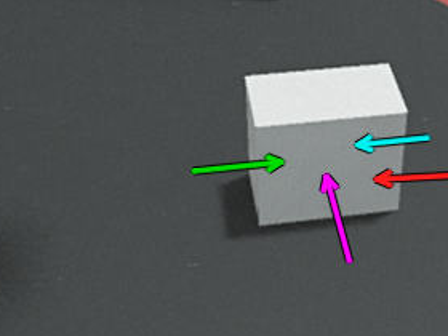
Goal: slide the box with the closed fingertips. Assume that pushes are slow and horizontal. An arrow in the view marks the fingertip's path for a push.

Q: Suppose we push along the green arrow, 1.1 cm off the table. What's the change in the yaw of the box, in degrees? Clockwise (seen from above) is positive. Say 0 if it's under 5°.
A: 9
